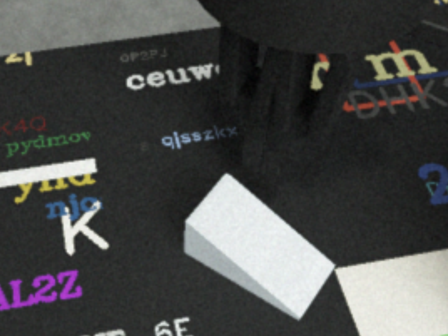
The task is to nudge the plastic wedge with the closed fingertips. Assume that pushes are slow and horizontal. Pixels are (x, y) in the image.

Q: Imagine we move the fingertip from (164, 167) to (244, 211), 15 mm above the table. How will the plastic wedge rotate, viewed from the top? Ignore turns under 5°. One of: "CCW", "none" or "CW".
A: CW
